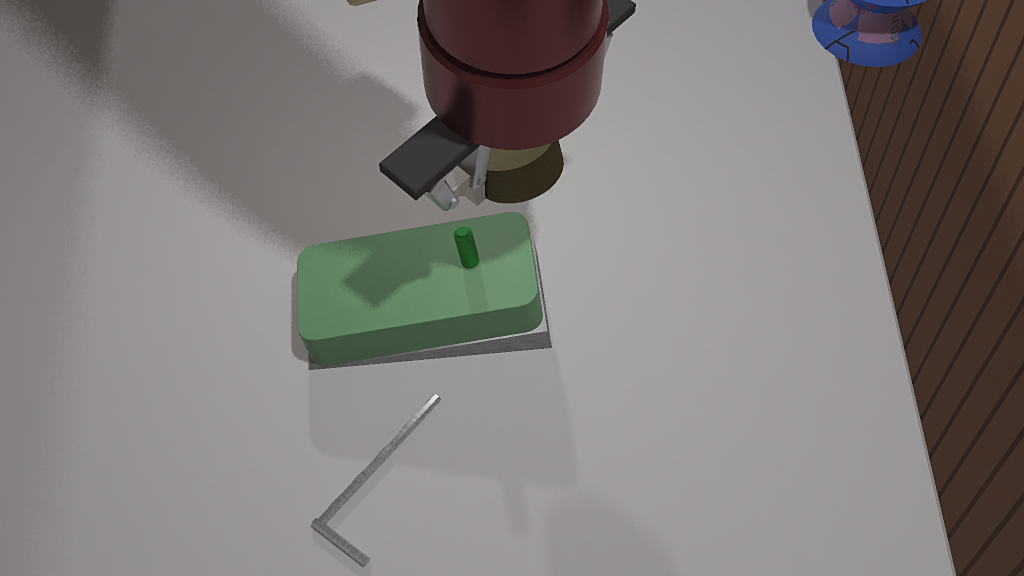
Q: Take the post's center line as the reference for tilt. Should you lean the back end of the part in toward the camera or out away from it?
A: toward
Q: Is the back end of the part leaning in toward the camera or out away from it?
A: away
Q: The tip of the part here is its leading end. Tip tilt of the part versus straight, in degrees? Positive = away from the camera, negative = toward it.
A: -6°
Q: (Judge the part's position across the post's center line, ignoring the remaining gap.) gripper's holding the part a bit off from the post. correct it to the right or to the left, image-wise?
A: to the left
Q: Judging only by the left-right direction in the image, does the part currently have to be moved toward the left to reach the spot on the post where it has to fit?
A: Yes
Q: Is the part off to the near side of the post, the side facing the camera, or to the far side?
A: far
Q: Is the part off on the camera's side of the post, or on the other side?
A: the other side
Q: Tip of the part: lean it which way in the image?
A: Left
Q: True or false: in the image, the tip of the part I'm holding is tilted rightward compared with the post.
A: True
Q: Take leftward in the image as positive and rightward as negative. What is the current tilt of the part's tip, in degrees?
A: -4°
